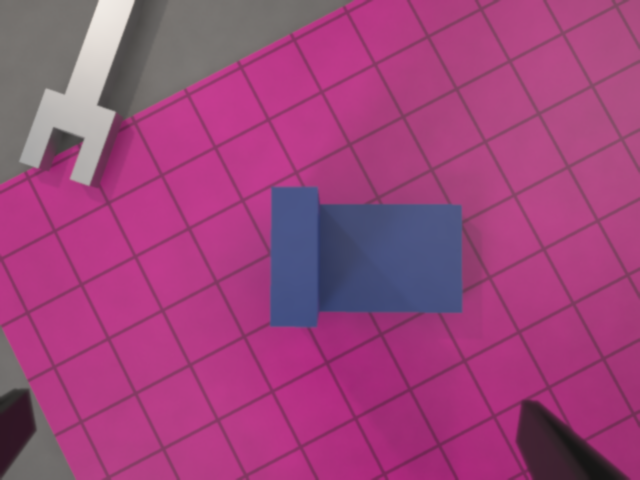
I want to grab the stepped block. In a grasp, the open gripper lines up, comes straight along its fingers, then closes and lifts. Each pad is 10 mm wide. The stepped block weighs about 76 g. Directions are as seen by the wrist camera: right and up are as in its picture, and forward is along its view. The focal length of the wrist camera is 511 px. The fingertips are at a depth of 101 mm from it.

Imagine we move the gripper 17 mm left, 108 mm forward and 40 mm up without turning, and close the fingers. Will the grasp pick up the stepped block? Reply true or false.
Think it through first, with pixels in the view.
Open fingertips: (139, 225) and (373, 229)
Their height above the table: 27 mm
Way in: clear.
The fingers overlap it by 41 mm from their tips.
Width at the pads: 15 mm
Once gripped, the pads press on it head-on.
Weight: about 76 g
Center of mass: (340, 257)
The pads can hold that.
Answer: true
